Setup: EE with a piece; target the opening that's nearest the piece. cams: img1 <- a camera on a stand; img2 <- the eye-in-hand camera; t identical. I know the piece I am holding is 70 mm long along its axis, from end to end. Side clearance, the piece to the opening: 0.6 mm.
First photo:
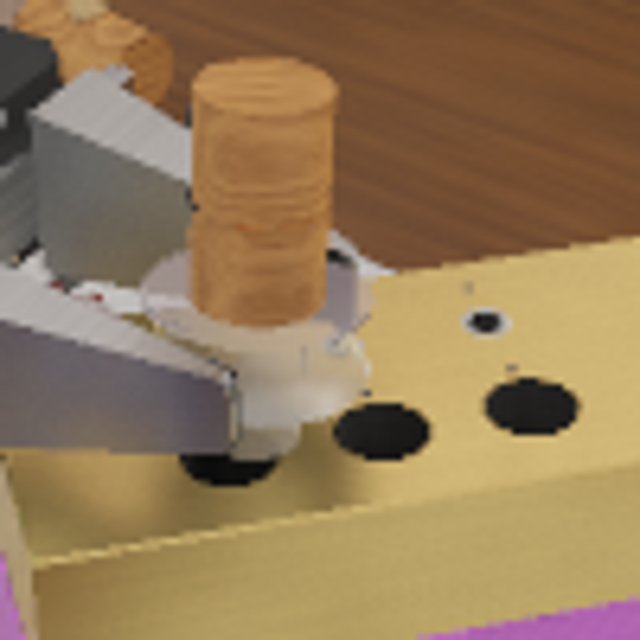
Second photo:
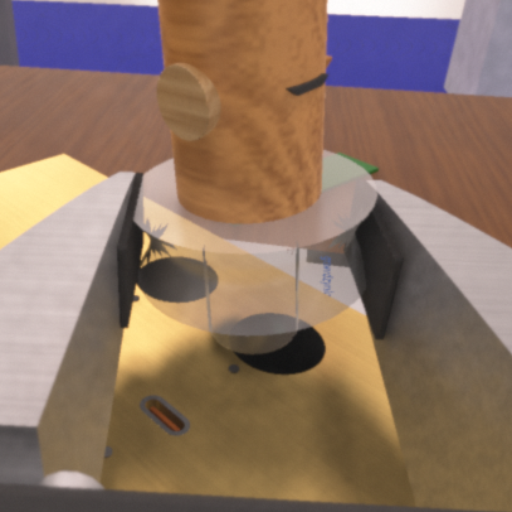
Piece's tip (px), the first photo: (252, 436)
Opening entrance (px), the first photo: (230, 456)
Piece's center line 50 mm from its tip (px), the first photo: (261, 189)
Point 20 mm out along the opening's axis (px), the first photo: (227, 366)
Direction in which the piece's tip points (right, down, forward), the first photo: [-0.06, 0.87, 0.48]
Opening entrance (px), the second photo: (276, 341)
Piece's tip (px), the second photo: (253, 326)
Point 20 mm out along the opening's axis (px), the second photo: (288, 252)
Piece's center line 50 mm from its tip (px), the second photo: (243, 64)
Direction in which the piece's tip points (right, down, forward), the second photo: [0.10, 0.85, 0.51]
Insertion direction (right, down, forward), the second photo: [-0.01, 0.86, 0.52]
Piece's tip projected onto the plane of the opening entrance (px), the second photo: (252, 334)
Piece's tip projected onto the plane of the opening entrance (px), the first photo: (252, 446)
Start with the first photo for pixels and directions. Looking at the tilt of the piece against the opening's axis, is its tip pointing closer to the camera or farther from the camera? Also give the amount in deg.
Closer, 5°
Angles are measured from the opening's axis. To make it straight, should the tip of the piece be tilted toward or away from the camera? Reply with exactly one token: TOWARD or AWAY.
AWAY
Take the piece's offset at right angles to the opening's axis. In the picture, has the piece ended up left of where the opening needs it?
No
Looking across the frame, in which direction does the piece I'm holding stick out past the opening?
To the right.
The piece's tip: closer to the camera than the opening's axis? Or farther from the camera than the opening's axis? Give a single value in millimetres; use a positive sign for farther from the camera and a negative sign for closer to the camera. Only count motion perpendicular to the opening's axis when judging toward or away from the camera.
2.8
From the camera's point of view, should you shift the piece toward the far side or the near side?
The near side
